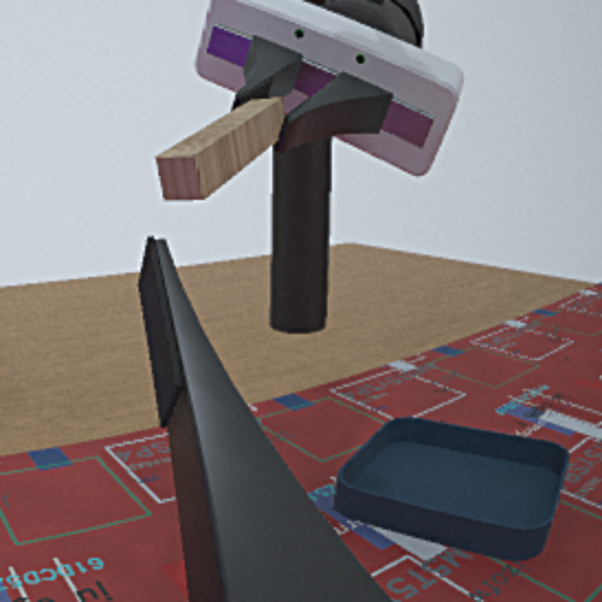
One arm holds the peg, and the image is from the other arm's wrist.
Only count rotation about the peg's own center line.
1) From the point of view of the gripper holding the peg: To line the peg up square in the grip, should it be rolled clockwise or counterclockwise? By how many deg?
28° counterclockwise
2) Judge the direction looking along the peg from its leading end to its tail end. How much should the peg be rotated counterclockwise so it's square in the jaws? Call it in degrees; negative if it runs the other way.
-28
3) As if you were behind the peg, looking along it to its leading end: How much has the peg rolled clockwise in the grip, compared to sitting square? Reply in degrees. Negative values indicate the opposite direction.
28
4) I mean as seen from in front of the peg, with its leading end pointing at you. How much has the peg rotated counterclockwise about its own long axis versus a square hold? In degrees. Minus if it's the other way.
28
